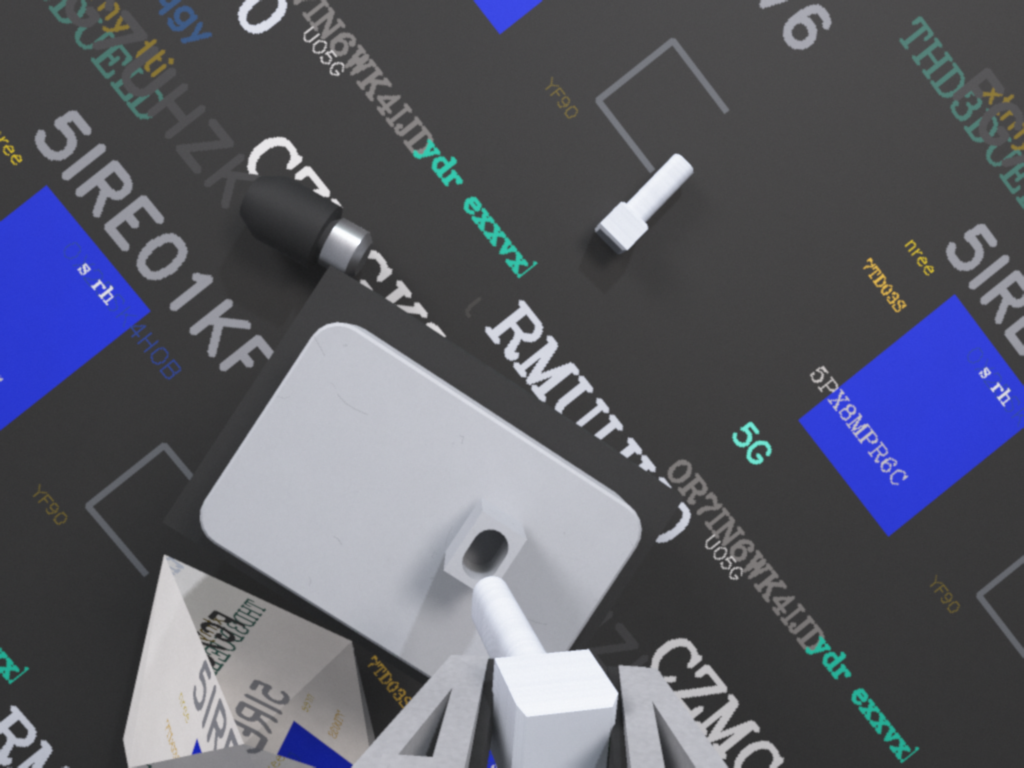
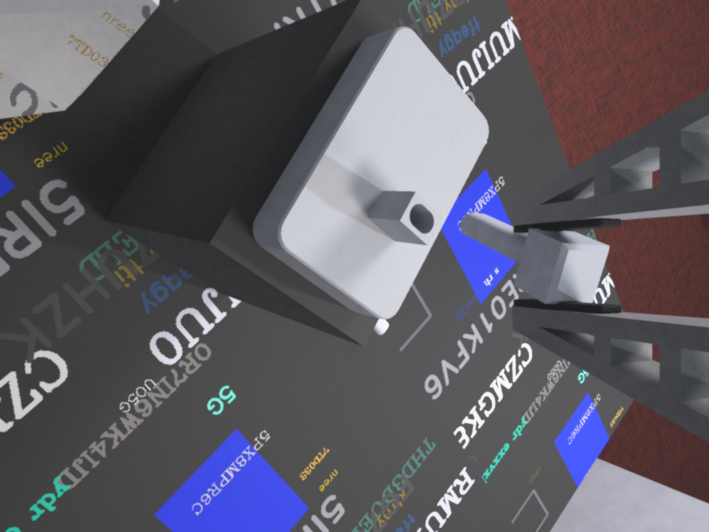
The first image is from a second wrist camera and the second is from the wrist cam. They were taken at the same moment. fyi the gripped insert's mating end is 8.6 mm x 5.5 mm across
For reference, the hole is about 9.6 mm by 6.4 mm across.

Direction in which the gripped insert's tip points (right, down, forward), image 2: [-0.40, -0.34, 0.85]
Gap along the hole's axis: 20.7 mm
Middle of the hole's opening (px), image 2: (421, 218)
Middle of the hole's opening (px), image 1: (485, 554)
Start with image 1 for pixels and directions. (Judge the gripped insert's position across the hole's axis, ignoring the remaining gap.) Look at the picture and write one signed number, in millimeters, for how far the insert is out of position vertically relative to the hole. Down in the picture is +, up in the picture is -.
+2.0 mm
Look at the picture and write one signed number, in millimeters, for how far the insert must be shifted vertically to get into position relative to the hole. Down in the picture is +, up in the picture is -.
-2.0 mm
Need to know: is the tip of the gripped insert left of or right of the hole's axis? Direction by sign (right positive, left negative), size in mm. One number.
0.1
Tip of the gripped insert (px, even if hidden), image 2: (473, 223)
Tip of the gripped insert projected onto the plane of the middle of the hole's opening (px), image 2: (416, 219)
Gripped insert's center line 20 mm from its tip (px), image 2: (527, 250)
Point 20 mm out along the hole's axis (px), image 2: (477, 223)
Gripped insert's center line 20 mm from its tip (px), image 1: (526, 673)
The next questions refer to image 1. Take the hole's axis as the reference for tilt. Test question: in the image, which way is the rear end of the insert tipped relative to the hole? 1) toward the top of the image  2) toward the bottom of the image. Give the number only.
2
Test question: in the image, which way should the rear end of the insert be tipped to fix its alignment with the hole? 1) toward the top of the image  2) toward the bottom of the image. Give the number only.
1
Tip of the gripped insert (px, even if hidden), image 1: (488, 601)
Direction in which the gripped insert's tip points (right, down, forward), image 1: [-0.27, -0.24, 0.93]
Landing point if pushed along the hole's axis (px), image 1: (486, 566)
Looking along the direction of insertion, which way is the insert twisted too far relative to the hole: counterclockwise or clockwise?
counterclockwise
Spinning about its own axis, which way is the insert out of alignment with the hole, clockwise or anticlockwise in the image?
It's out anticlockwise.
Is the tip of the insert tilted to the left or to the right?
The tip is tilted to the left.
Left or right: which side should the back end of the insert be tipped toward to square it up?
Left
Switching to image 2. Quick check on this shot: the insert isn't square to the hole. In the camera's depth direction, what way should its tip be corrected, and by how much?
Toward the camera, 11°
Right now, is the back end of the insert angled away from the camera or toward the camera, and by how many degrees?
Toward the camera, 11 degrees
